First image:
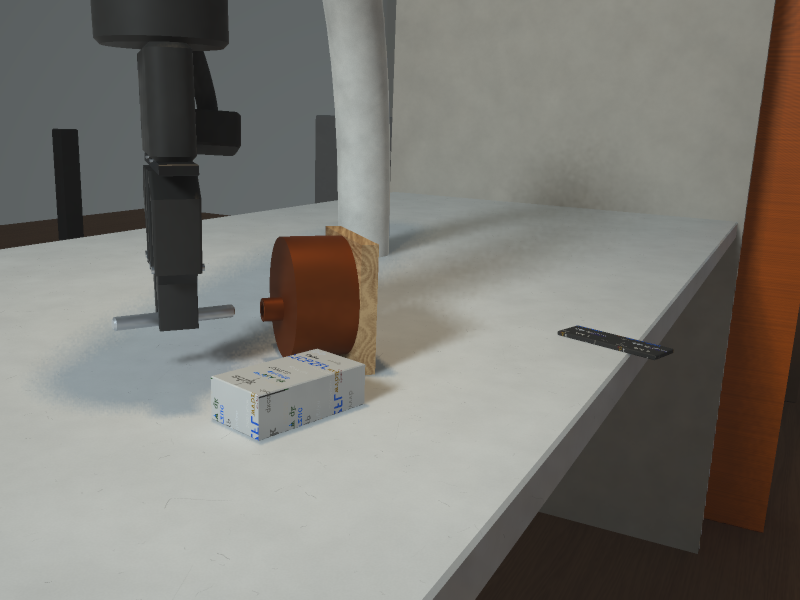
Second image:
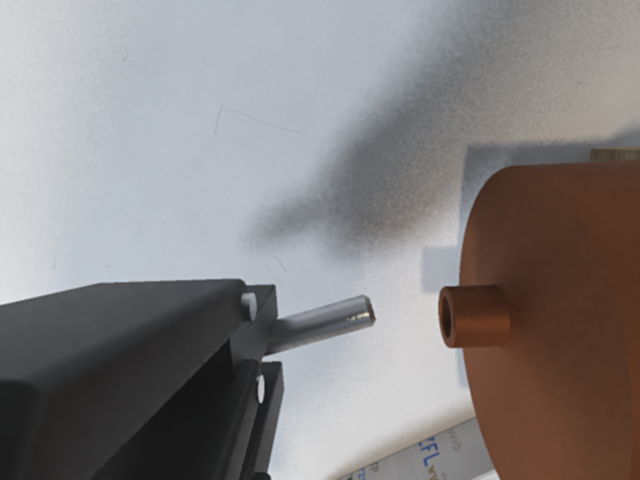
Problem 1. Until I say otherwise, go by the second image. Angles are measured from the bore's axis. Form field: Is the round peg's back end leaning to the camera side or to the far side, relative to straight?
The back end leans 6° to the far side.

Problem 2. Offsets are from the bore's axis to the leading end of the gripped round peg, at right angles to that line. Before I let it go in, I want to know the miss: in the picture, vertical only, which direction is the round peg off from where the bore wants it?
Up

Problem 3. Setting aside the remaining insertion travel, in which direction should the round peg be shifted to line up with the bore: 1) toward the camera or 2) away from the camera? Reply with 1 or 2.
2

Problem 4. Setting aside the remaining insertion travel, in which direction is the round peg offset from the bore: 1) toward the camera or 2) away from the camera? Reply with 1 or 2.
1

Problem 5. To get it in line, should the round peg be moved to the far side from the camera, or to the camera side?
To the far side from the camera, 1 mm.

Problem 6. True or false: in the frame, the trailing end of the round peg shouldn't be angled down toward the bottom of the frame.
True

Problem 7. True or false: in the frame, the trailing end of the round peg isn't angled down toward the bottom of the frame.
False

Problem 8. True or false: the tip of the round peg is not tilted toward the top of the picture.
False
